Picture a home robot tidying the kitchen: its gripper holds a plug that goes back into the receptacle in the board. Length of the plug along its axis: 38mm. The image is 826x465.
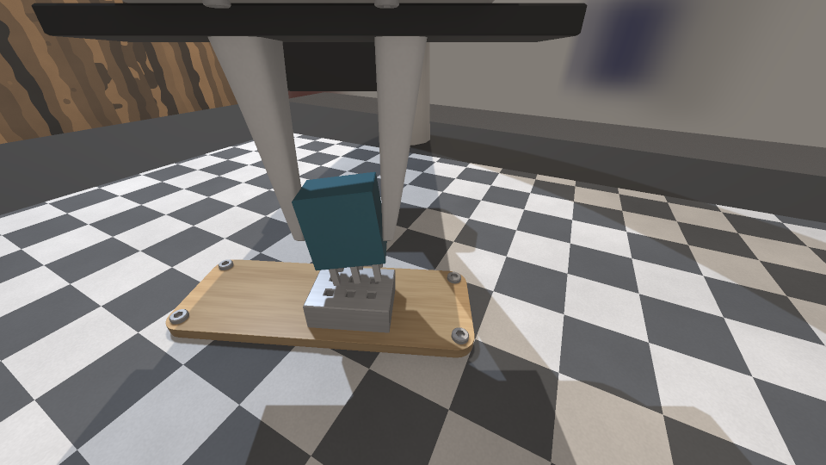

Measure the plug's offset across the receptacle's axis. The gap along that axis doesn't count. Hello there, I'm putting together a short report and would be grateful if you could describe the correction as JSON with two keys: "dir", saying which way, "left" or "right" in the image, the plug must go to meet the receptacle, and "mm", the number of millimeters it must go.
{"dir": "left", "mm": 3.1}
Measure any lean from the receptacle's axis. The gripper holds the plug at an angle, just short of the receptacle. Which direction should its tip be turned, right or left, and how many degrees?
Left, 7 degrees
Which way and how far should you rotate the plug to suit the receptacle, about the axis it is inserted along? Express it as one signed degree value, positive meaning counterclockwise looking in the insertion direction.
-5°
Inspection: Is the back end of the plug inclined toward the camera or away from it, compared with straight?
The back end is inclined 2° away from the camera.
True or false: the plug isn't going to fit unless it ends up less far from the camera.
True
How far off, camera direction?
2.9 mm too far from the camera.
